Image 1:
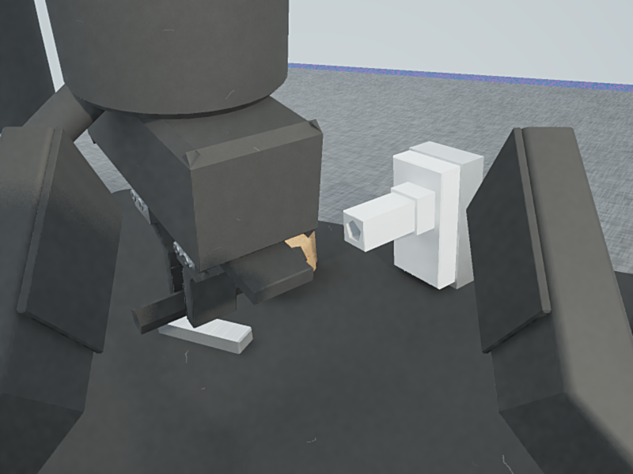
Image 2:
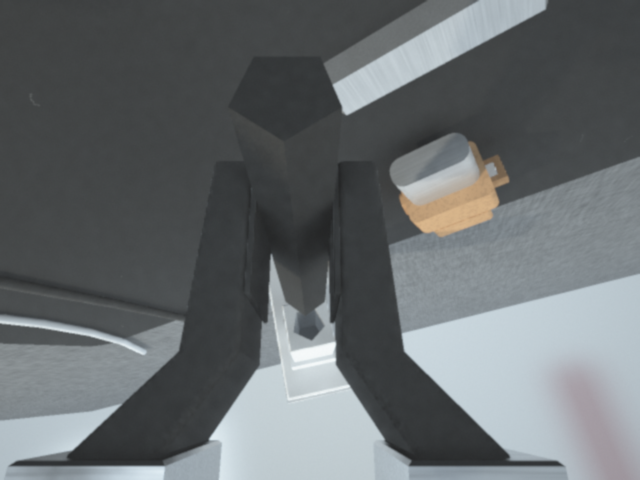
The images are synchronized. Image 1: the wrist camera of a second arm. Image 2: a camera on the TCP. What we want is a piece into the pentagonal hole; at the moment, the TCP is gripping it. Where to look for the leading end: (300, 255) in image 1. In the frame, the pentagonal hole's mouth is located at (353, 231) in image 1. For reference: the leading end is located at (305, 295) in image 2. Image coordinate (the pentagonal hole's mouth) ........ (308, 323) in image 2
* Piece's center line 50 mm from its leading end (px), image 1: (209, 292)
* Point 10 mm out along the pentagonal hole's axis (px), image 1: (338, 237)
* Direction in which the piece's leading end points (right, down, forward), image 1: [0.81, -0.31, 0.49]
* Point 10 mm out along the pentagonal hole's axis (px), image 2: (307, 318)
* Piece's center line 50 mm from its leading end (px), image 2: (298, 226)
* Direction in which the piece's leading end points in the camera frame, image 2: [0.00, 0.38, 0.92]
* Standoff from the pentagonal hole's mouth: 34 mm
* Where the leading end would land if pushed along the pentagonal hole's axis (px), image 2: (307, 318)
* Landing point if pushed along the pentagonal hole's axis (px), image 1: (353, 234)

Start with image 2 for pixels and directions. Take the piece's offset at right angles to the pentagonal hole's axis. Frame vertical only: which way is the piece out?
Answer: Toward the top

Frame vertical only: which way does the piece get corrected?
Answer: Toward the bottom

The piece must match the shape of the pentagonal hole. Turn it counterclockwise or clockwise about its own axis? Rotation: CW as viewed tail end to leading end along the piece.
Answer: Counterclockwise

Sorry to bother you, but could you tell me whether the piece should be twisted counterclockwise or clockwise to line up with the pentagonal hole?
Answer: Counterclockwise

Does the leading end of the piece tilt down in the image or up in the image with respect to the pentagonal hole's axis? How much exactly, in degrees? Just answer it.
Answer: 0°

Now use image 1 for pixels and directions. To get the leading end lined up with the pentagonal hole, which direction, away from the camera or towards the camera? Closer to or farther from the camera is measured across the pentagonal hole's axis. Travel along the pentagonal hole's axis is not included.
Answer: Towards

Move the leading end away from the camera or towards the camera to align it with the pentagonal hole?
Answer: Towards
